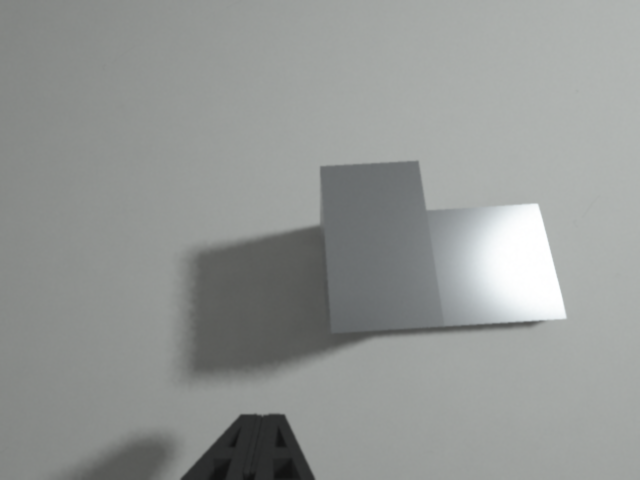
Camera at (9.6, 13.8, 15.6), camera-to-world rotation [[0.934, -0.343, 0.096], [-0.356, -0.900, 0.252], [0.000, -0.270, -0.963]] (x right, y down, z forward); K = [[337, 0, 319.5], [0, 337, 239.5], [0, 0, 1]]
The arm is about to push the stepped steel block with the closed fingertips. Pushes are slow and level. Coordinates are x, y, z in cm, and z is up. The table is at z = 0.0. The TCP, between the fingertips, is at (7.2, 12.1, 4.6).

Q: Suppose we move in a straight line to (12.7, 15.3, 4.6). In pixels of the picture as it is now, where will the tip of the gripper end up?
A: (389, 256)

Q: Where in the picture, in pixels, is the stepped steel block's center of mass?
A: (399, 262)

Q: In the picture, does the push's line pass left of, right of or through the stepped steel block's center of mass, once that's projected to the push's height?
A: Left of it

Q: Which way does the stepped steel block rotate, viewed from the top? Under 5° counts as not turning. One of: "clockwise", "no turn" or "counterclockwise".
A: clockwise
